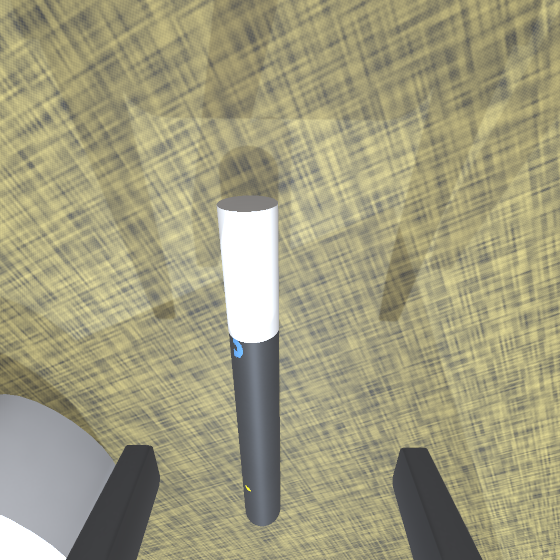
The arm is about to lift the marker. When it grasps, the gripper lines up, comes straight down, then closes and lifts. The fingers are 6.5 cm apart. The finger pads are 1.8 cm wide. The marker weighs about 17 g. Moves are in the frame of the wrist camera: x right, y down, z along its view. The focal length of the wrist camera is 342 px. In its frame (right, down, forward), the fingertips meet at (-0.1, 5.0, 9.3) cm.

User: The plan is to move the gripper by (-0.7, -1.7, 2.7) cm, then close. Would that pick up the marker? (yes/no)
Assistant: yes

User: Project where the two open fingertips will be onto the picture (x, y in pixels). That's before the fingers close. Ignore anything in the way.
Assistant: (163, 373) and (349, 375)

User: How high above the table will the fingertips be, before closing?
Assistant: 0.7 cm
